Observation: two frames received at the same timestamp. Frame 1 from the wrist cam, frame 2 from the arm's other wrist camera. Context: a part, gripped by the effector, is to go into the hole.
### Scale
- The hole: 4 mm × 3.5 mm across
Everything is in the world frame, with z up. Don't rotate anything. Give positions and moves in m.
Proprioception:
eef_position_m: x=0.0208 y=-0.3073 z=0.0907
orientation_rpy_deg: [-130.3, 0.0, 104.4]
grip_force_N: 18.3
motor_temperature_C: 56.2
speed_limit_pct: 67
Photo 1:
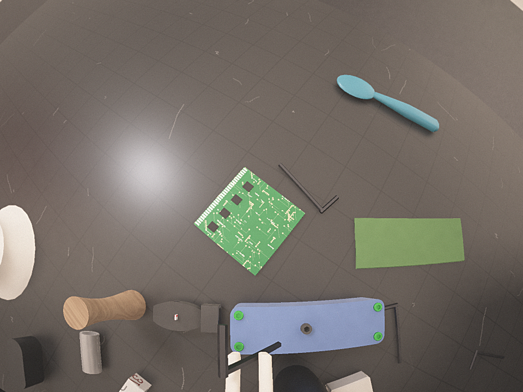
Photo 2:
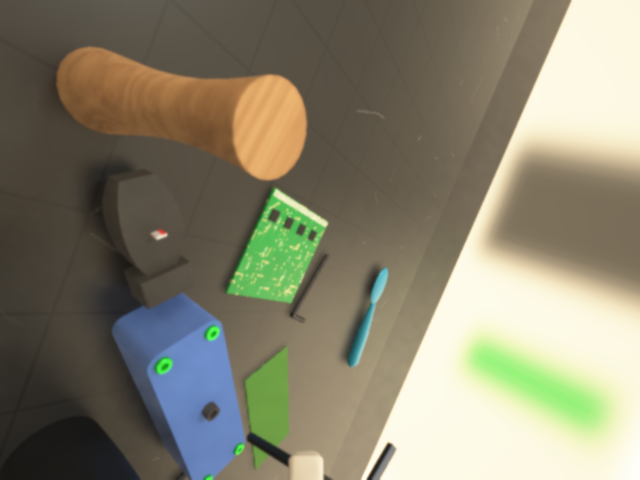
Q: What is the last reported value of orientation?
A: [-130.3, 0.0, 104.4]

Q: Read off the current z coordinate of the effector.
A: 0.0907 m

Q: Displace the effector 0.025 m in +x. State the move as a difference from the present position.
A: x=0.0250 y=0.0000 z=0.0000
